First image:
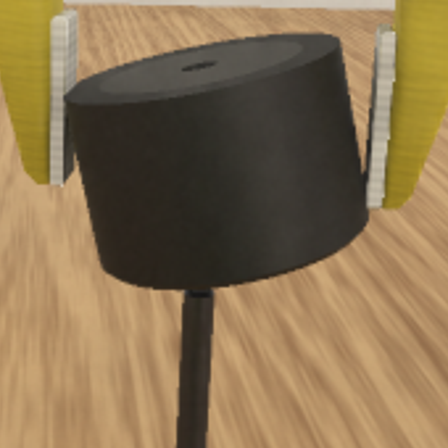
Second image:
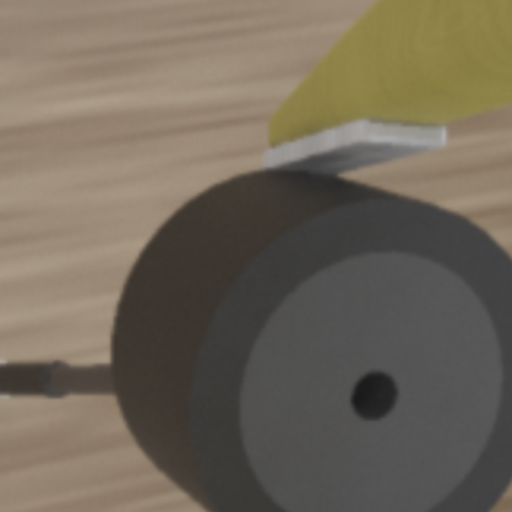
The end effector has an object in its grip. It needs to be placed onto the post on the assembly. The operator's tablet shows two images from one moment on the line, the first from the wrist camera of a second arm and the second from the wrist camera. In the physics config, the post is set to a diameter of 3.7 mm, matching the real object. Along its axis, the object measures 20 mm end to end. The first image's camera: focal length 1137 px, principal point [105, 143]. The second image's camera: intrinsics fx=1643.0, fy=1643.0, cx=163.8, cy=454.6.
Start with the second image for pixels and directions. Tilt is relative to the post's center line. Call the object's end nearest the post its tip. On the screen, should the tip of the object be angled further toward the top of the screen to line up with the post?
No
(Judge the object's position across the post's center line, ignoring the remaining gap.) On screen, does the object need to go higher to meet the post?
No
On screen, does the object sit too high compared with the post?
Yes
